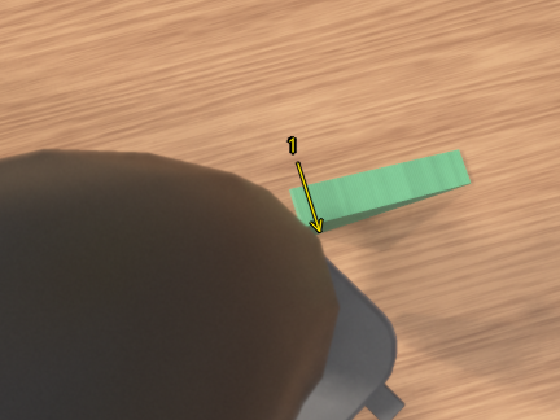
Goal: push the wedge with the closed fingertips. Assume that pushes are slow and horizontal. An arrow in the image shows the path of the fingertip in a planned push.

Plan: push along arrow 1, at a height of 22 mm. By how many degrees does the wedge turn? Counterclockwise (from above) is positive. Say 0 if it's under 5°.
34
